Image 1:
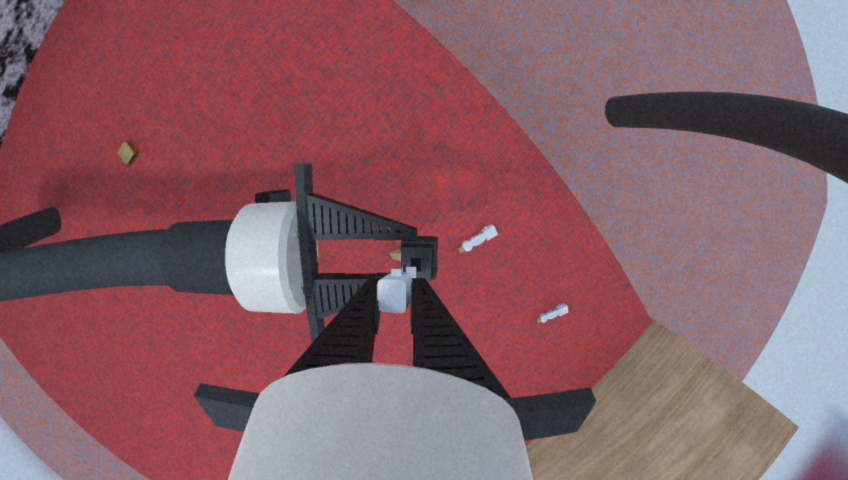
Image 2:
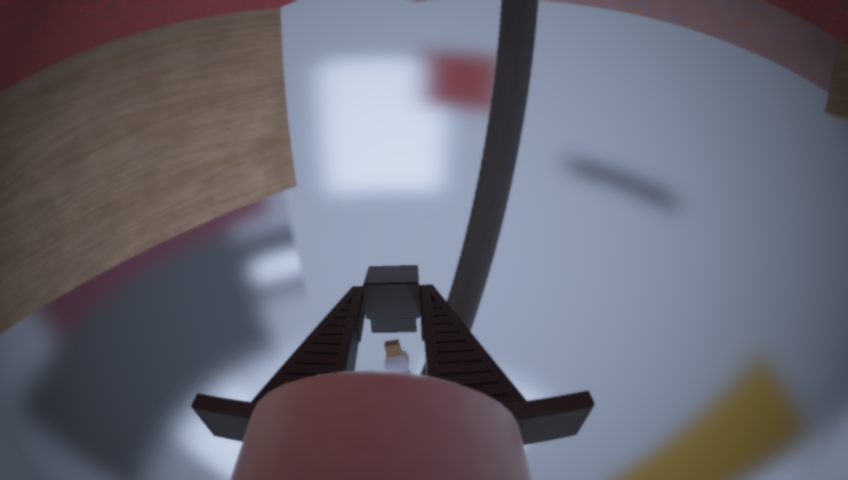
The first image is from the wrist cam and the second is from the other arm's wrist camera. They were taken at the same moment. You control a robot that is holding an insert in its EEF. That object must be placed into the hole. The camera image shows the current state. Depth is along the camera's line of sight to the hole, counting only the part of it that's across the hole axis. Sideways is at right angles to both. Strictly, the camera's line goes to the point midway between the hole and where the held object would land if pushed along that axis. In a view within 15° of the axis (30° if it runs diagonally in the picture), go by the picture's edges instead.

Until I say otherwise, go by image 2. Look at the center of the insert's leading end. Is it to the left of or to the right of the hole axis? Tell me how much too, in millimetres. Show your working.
Tip at (391,342), hole at (394,323)
Gap along the axis ≈ 10.5 mm
Pushed straight in, it lands at (389,323)
Its miss has a component of 5.1 px to the left
Scale that way ≈ 2.25 px/mm
Offset = 5.1 / 2.25 = 2.3 mm
So: Left, 2.3 mm
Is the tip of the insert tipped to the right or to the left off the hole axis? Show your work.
Tip at (391,342)
10 mm back along its center line: (396,359)
If it were straight, that would be at (392,359)
The difference has a component of 3.6 px to the right
At about 2.11 px/mm, that's 3.6 / 2.11 = 1.7 mm
Its back end leans asin(1.7 / 10) = 10° that way, so its tip points to the left
So: Left
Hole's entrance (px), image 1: (415,264)
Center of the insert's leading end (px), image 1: (412,274)
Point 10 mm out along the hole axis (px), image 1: (412,270)
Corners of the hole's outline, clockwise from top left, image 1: (411,257), (420,258), (420,271), (411,271)
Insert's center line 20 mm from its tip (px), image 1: (405,281)
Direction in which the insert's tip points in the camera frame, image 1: [0.13, -0.08, 0.99]
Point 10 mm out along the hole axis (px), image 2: (396,341)
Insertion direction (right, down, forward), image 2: [-0.02, -0.95, -0.30]
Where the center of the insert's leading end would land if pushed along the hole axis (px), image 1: (415,268)
